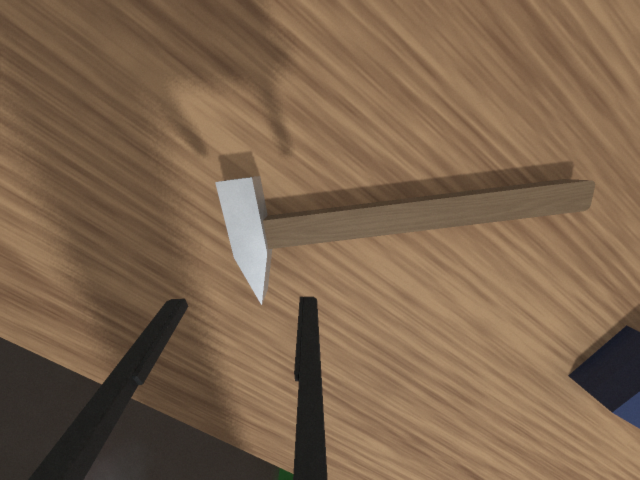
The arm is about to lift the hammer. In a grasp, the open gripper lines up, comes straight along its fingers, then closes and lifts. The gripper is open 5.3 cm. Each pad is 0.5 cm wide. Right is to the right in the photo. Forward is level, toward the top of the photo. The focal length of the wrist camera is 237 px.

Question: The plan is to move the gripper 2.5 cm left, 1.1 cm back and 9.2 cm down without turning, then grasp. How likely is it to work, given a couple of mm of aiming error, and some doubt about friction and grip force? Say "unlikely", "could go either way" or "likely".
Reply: could go either way

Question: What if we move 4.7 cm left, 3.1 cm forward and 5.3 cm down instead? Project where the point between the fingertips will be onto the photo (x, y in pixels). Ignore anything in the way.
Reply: (189, 215)

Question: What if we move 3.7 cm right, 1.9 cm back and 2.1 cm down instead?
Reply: (321, 309)
